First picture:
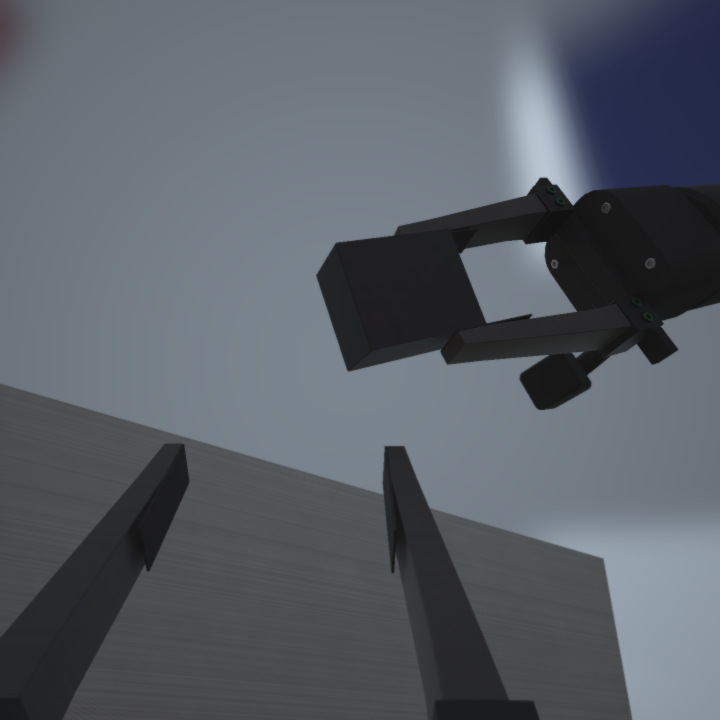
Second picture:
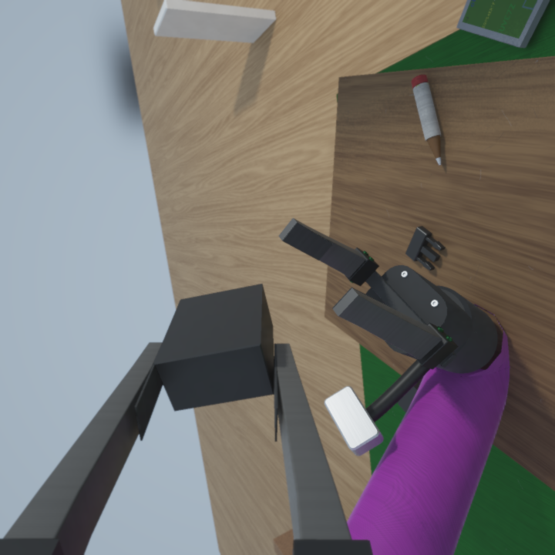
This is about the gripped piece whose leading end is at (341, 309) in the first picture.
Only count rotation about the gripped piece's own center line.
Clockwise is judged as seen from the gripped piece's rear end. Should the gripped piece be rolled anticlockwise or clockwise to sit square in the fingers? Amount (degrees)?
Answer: 13° clockwise

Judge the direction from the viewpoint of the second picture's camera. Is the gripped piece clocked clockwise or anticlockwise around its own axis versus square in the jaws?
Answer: anticlockwise

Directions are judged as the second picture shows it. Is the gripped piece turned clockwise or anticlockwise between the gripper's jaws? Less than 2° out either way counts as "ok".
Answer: anticlockwise

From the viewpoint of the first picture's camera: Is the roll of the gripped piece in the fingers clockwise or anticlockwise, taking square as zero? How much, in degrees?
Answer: 13° clockwise

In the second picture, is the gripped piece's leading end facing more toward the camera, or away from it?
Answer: away
